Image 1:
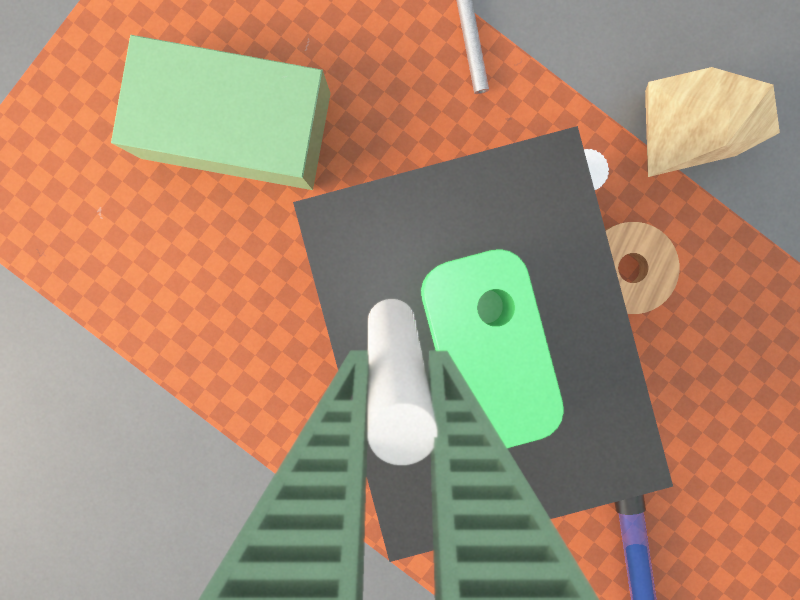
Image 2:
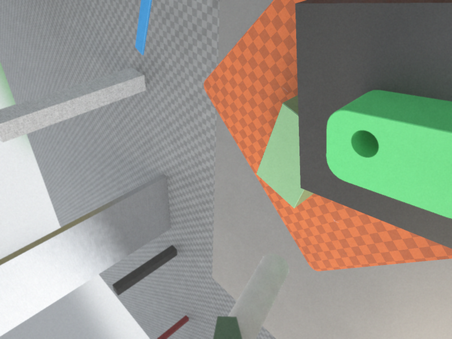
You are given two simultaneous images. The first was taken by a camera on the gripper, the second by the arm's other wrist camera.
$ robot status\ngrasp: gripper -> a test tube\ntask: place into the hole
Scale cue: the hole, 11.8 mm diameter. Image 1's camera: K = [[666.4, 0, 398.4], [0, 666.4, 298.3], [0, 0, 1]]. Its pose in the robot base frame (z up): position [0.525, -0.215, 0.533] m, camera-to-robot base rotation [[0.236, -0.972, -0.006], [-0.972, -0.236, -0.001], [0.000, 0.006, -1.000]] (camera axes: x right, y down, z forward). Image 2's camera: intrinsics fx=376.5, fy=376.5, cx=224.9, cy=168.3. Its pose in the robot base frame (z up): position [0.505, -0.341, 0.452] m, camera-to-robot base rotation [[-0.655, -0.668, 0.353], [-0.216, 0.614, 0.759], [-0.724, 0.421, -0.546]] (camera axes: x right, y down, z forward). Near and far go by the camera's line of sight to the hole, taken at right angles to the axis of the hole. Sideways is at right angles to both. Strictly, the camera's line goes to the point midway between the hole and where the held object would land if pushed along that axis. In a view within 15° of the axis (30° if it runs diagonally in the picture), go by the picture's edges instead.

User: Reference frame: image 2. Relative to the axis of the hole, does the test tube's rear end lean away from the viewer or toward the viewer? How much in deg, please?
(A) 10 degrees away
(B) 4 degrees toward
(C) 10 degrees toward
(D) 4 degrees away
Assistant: C
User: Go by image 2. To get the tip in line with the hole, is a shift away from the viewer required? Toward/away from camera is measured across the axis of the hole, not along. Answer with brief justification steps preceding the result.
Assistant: Tip at [276, 263], hole at [364, 144]
Gap along the axis ≈ 48.8 mm
Pushed straight in, it lands at [347, 202]
Its miss has a component of 52.2 px away from the viewer
Scale that way ≈ 1.82 px/mm
Offset = 52.2 / 1.82 = 28.7 mm
Answer: No
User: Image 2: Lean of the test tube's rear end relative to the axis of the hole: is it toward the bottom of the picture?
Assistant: Yes
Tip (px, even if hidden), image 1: [391, 319]
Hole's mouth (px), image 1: [496, 307]
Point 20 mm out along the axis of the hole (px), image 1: [506, 309]
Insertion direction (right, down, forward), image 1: [0.00, -0.01, 1.00]
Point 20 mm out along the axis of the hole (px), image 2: [336, 165]
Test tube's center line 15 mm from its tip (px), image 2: [260, 293]
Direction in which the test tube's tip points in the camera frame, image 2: [0.48, -0.52, 0.71]
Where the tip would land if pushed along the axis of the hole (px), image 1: [393, 313]
